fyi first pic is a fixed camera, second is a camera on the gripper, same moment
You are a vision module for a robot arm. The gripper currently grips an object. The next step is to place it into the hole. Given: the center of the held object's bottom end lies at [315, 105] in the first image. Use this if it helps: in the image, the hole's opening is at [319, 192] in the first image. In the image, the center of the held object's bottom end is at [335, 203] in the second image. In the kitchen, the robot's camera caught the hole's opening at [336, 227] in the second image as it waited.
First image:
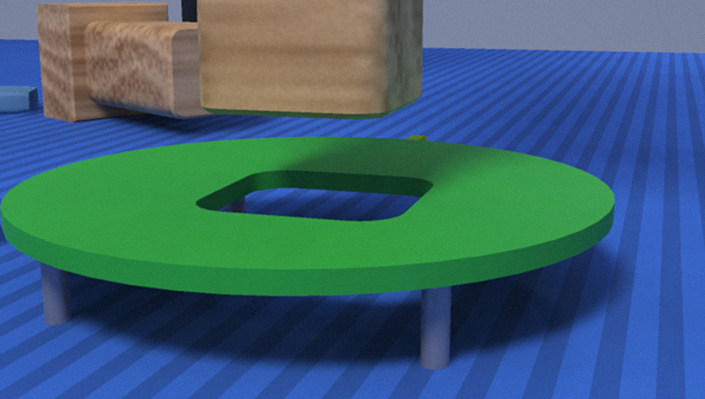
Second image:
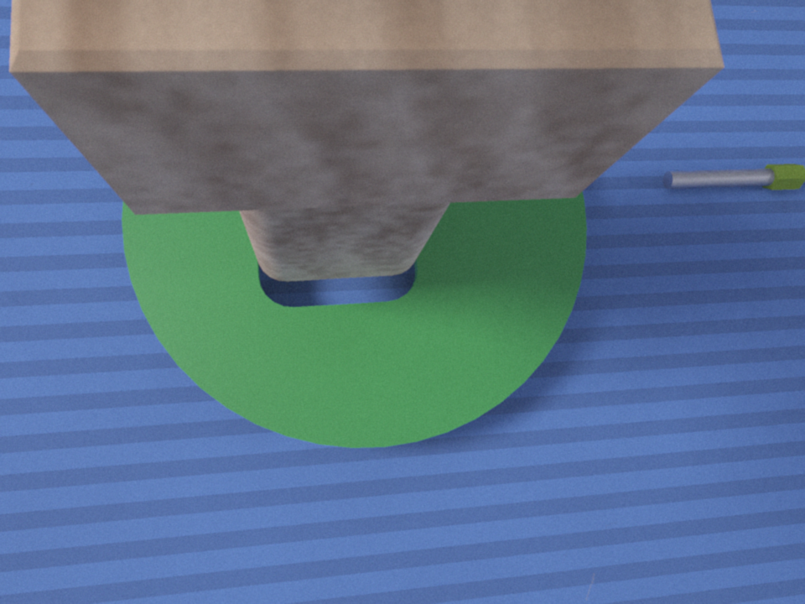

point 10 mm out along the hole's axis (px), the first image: [319, 145]
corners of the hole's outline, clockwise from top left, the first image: [179, 208], [263, 168], [441, 178], [392, 224]
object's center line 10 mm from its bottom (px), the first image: [315, 56]
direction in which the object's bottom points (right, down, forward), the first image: [0.00, 0.98, 0.22]
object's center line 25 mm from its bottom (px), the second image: [338, 161]
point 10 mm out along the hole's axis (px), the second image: [337, 215]
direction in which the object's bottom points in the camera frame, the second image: [-0.13, 0.20, 0.97]
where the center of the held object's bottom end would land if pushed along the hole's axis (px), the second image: [333, 226]
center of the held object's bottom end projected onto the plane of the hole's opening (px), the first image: [316, 193]
